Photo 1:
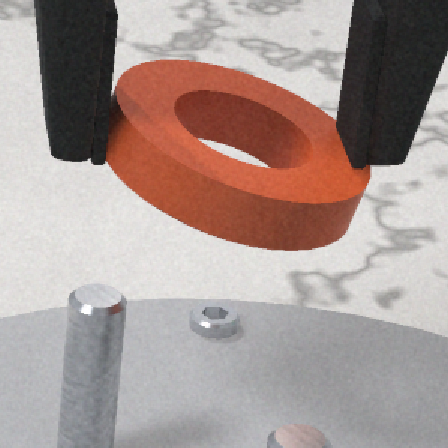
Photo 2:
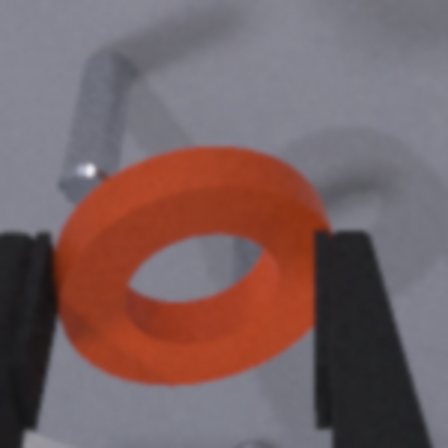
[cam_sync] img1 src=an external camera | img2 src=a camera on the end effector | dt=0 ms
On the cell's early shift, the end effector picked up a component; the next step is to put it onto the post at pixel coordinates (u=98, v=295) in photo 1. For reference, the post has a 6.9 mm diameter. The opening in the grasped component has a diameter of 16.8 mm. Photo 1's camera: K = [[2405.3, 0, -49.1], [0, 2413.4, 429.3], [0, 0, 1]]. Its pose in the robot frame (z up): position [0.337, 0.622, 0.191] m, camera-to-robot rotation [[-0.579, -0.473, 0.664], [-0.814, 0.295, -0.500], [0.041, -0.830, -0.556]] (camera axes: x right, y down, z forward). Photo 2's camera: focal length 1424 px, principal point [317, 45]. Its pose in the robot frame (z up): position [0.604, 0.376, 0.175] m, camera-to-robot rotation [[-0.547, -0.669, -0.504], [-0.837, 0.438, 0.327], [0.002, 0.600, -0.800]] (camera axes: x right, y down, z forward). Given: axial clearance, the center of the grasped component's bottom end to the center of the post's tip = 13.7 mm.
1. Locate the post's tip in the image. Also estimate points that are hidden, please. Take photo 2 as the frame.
[86, 191]
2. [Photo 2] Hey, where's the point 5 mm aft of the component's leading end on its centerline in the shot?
[200, 281]
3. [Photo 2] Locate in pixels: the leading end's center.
[192, 248]
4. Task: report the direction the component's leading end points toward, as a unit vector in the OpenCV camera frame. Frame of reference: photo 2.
[-0.25, -0.60, 0.76]
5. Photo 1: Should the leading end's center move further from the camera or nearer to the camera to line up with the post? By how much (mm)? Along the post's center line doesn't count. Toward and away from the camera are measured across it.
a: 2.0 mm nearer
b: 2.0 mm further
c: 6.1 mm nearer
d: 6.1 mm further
c
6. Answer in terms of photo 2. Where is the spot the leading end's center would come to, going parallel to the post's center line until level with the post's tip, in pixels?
[199, 166]
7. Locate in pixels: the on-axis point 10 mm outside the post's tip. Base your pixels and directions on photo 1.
[104, 219]
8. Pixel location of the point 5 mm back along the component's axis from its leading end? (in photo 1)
[239, 139]
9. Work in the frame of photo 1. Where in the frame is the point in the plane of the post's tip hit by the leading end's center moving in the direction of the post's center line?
[212, 280]
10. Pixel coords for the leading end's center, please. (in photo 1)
[224, 177]
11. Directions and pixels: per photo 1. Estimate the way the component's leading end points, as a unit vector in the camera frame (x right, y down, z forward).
[-0.28, 0.79, 0.55]
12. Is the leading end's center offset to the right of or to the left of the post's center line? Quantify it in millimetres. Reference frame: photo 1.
13.1 mm right
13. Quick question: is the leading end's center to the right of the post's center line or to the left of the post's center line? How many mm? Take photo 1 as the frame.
13.1 mm right
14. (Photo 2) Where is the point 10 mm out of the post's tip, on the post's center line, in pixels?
[75, 250]
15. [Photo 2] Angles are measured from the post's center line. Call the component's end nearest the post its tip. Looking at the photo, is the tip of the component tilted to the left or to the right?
To the left.
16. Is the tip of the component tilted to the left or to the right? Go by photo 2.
The tip is tilted to the left.
